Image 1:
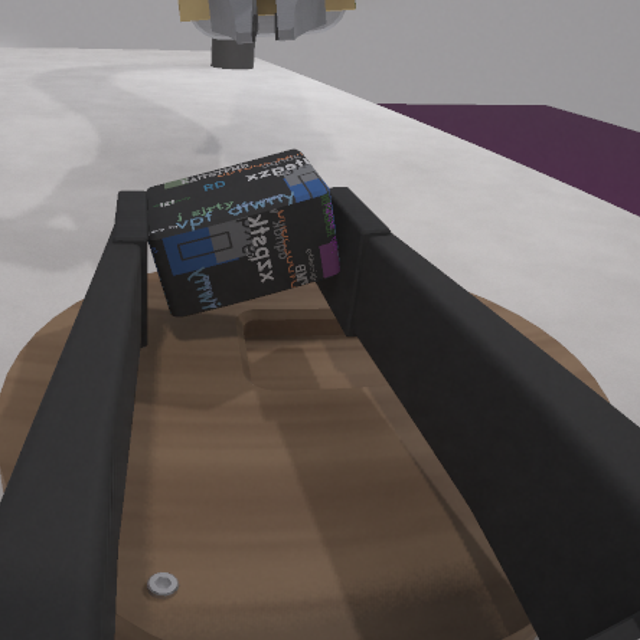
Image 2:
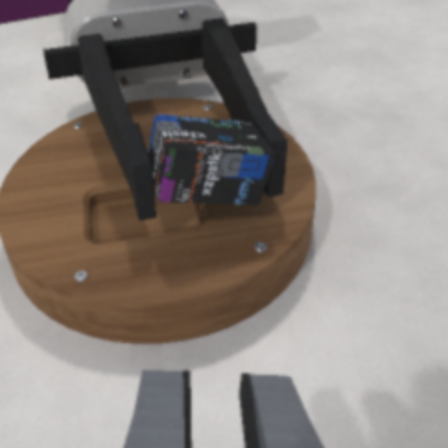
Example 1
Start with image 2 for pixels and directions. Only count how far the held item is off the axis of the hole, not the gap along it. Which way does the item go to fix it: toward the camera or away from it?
Away from the camera, 8.6 mm.

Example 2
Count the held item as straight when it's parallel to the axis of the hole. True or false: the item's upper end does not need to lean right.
true

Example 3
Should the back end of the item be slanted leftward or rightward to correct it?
It should be slanted leftward.

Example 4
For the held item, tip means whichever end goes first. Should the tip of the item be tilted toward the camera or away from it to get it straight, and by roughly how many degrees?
Away from the camera, 8.0°

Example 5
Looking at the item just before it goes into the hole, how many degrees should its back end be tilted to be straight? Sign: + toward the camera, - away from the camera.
+8.0°

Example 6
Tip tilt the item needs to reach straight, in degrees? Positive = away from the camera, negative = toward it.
+8.0°

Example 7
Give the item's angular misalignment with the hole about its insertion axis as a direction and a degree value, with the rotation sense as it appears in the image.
anticlockwise 4.0 deg

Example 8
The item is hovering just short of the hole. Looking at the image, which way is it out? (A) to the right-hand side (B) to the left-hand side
A

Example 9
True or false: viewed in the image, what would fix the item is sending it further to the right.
False
